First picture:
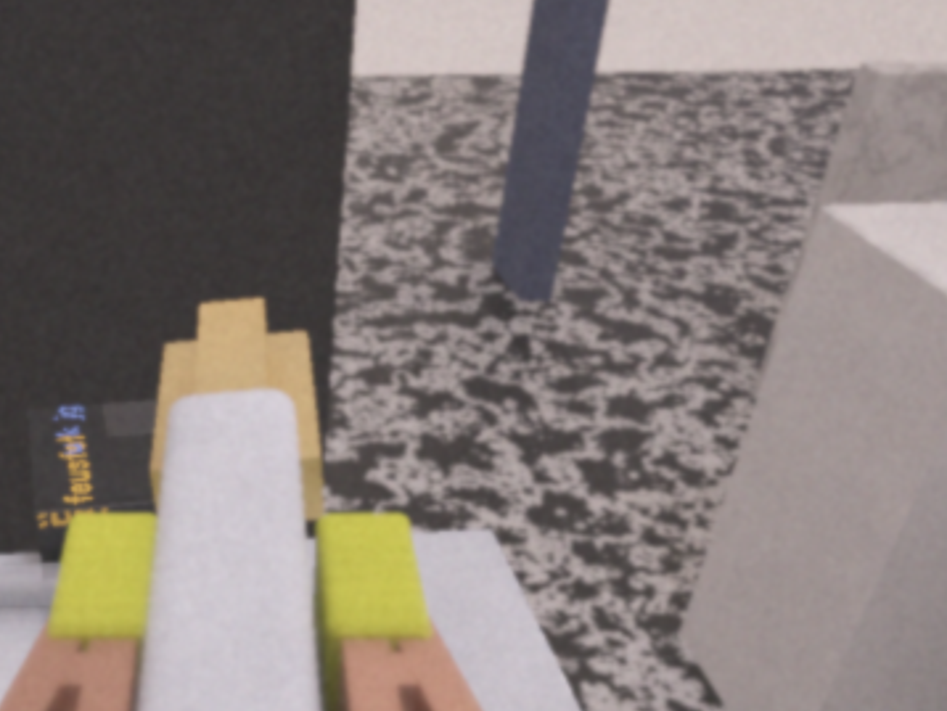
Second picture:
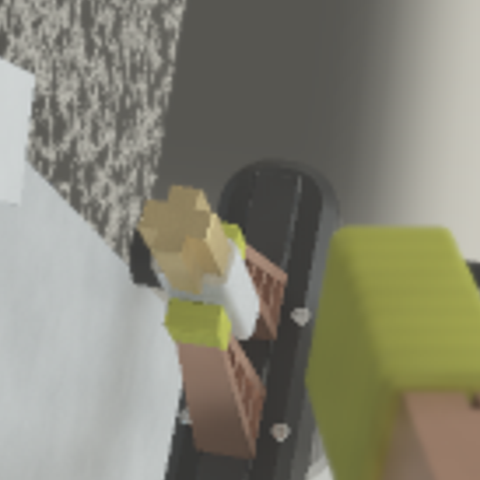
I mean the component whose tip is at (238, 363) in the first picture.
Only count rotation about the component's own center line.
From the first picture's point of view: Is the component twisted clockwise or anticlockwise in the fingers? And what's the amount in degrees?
6 degrees anticlockwise
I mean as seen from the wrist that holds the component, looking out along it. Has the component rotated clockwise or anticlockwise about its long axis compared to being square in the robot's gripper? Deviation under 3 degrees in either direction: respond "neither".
anticlockwise
